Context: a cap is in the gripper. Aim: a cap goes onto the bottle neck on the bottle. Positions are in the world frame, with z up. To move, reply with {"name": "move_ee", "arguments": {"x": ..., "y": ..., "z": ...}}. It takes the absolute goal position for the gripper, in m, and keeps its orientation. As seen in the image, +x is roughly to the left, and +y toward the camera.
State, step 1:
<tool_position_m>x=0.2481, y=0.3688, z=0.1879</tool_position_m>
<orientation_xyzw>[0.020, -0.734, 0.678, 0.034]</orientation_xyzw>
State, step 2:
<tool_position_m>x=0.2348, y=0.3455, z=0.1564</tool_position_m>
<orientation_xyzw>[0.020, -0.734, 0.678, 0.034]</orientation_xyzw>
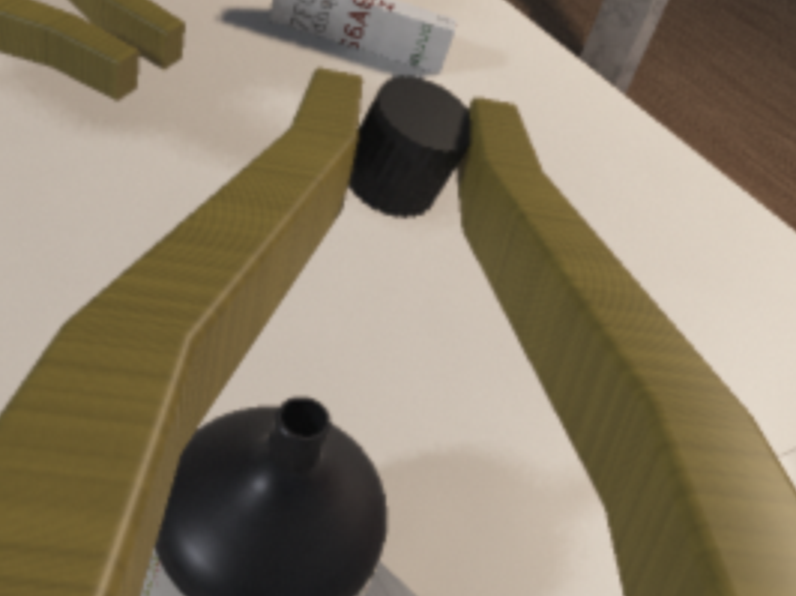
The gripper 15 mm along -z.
{"name": "move_ee", "arguments": {"x": 0.2348, "y": 0.3455, "z": 0.1414}}
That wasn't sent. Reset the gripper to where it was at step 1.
{"name": "move_ee", "arguments": {"x": 0.2481, "y": 0.3688, "z": 0.1879}}
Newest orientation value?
[0.020, -0.734, 0.678, 0.034]
